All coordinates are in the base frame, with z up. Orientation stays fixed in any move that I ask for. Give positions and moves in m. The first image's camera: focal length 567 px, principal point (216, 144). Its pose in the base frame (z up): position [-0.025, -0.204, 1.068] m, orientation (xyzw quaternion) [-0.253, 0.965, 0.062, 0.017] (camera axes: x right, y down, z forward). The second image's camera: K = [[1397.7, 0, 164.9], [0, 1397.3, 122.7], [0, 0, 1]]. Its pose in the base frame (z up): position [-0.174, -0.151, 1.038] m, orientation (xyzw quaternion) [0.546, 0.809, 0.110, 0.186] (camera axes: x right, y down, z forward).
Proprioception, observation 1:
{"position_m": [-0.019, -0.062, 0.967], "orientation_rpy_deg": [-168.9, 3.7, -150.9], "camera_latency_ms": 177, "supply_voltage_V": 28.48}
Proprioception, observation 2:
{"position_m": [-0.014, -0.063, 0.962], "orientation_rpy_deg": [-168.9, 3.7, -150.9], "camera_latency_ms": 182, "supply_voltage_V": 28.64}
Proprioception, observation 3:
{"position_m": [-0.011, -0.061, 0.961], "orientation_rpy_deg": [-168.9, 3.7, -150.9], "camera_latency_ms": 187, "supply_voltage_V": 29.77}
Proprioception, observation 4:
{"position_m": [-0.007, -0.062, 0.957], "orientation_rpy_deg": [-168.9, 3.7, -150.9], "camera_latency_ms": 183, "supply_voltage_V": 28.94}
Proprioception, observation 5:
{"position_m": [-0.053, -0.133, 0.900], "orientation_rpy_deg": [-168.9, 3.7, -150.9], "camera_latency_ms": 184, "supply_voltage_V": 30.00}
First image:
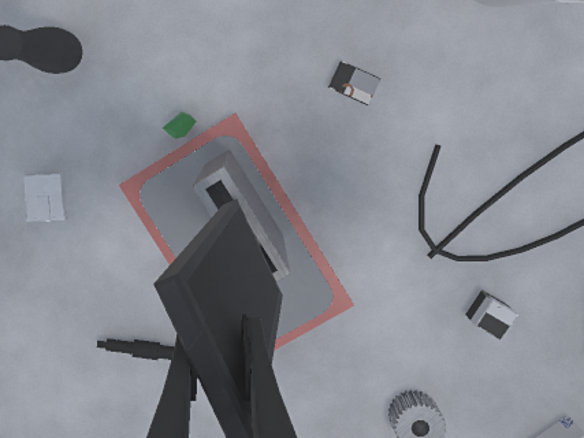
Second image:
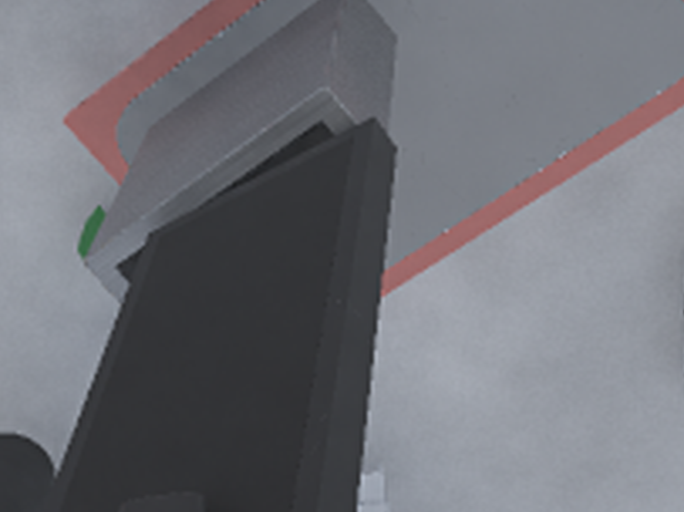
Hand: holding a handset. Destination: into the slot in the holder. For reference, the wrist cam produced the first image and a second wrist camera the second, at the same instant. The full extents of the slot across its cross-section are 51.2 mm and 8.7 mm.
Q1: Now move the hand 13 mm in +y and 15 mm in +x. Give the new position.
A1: [-0.038, -0.120, 0.900]
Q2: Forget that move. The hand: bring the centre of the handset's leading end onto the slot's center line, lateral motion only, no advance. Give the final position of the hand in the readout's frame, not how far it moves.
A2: [-0.044, -0.138, 0.900]
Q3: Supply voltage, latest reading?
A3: 30.00 V
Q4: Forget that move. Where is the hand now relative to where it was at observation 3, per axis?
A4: [-0.042, -0.072, -0.061]
